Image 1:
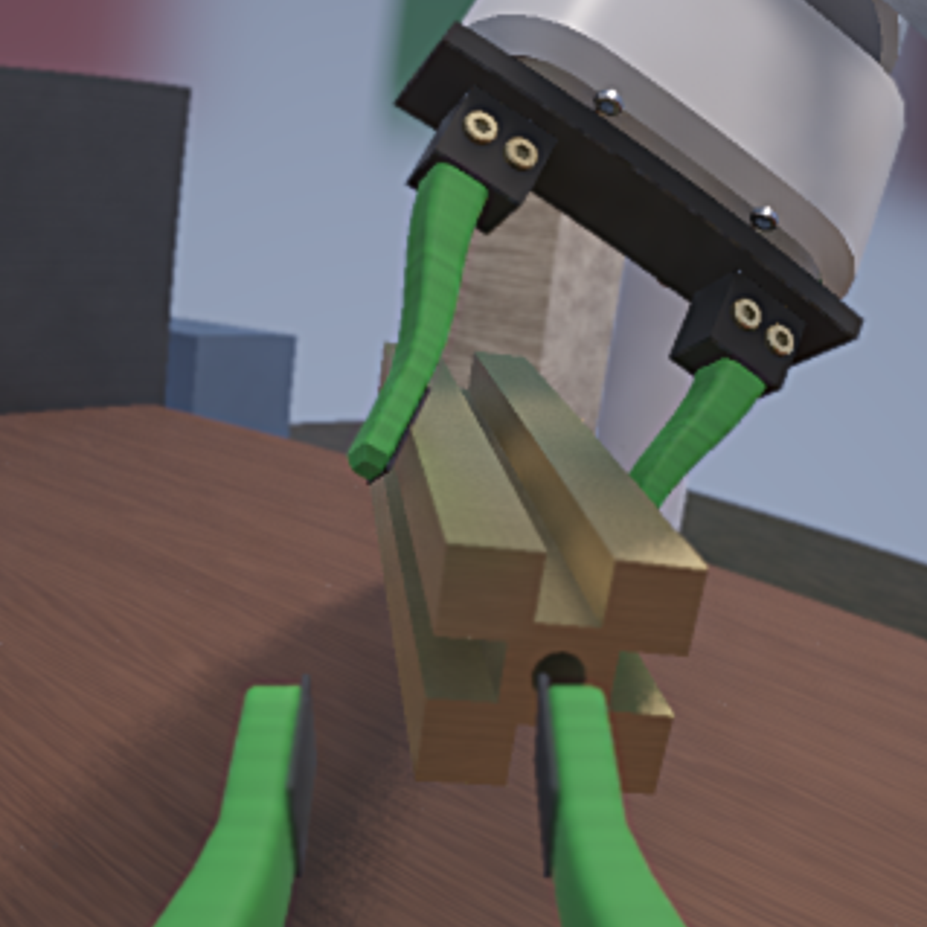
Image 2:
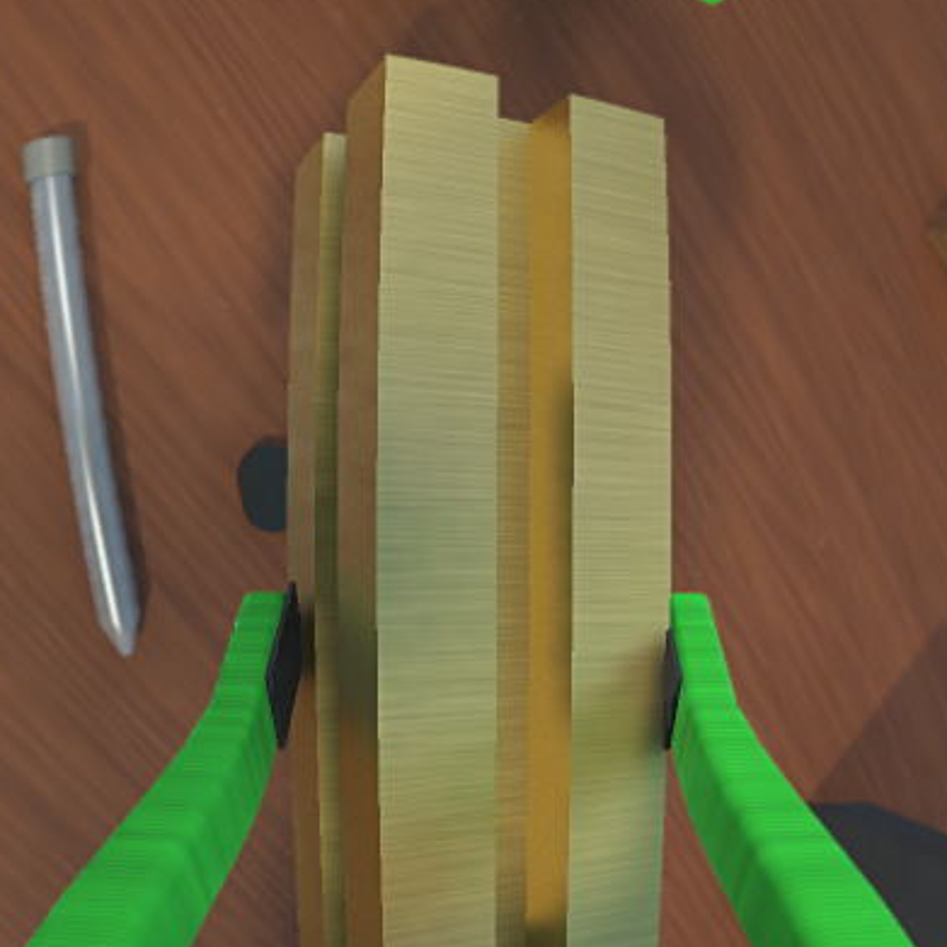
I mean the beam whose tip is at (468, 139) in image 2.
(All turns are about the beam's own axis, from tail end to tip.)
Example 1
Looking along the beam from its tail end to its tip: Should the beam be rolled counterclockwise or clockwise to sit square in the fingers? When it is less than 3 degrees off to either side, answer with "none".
counterclockwise

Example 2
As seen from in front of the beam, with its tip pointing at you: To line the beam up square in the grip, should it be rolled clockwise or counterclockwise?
clockwise

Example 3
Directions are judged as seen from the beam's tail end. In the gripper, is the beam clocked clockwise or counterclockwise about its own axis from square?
clockwise

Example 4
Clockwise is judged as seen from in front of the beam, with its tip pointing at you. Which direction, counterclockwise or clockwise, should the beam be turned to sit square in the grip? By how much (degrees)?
clockwise, 26 degrees
